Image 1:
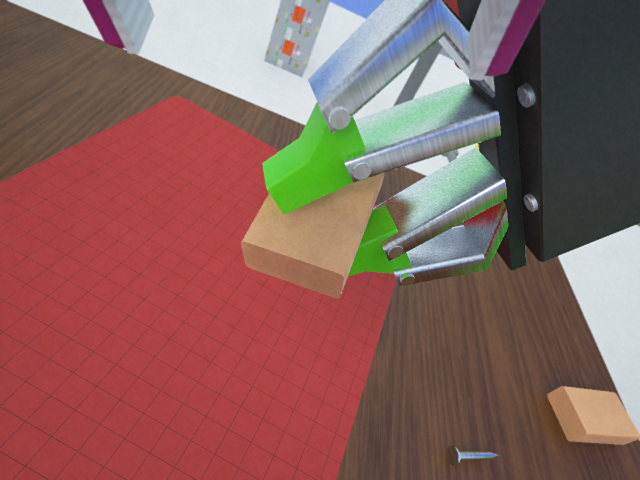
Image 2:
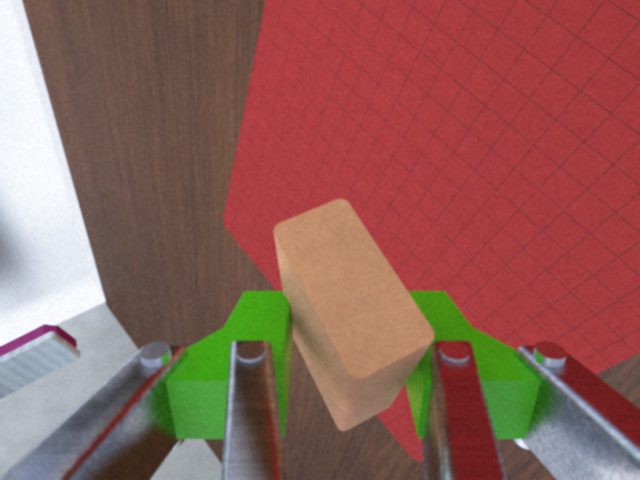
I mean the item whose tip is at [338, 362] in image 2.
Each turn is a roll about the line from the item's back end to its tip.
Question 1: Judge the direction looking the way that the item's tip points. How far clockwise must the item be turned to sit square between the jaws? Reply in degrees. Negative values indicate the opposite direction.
27
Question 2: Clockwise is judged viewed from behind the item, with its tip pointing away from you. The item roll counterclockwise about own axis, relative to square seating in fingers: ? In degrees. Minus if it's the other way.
27
